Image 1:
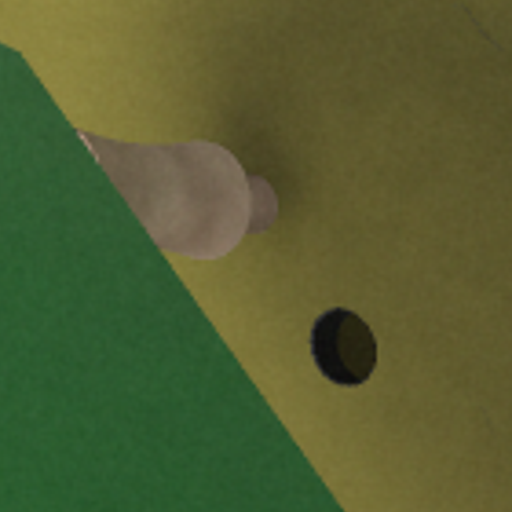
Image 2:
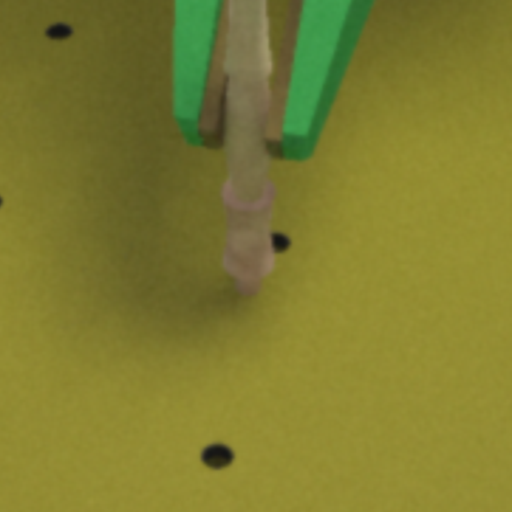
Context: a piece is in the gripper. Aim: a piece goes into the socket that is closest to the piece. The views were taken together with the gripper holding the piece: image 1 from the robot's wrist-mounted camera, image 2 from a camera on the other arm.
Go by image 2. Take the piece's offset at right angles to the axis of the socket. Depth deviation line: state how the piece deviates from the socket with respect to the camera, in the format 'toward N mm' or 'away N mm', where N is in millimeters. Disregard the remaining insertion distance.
toward 9.0 mm
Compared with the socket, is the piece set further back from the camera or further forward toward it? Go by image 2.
Further forward
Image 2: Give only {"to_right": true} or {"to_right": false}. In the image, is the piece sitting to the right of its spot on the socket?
{"to_right": false}
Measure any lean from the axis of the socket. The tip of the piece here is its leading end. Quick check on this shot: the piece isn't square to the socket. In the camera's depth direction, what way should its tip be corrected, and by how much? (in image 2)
Toward the camera, 2°
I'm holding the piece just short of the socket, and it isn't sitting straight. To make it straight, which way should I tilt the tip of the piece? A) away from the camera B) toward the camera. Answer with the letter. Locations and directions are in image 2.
B
